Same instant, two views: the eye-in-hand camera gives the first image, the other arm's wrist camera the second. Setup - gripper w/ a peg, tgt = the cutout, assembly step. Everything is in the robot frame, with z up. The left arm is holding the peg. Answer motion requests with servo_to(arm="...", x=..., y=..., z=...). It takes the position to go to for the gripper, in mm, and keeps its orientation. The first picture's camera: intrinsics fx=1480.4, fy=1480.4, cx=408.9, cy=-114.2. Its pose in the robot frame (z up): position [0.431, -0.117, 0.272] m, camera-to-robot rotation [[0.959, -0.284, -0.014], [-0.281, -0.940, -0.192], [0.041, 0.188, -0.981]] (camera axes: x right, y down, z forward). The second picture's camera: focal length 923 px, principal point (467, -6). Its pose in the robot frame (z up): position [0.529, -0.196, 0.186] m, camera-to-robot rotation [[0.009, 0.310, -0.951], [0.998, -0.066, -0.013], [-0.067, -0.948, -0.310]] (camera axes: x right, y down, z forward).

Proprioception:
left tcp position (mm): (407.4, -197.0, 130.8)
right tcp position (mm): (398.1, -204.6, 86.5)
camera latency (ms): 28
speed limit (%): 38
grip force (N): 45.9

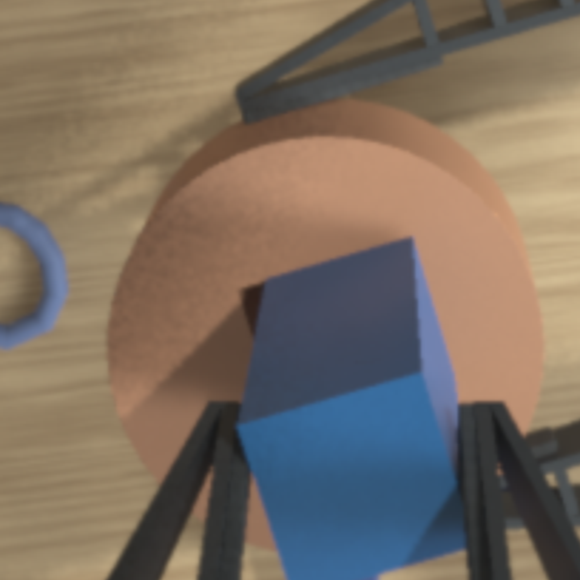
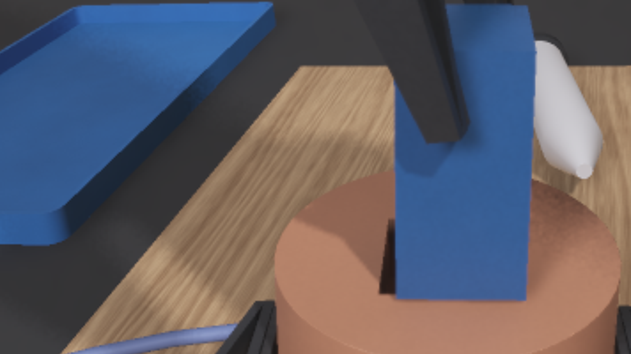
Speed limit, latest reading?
38%
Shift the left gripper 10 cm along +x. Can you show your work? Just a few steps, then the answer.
Now at (407.4, -197.0, 130.8)
Move by (100.0, 0.0, 0.0)
x: 407.4 + 100.0 = 507.4
y: -197.0 + 0.0 = -197.0
z: 130.8 + 0.0 = 130.8
So: servo_to(arm="left", x=507.4, y=-197.0, z=130.8)
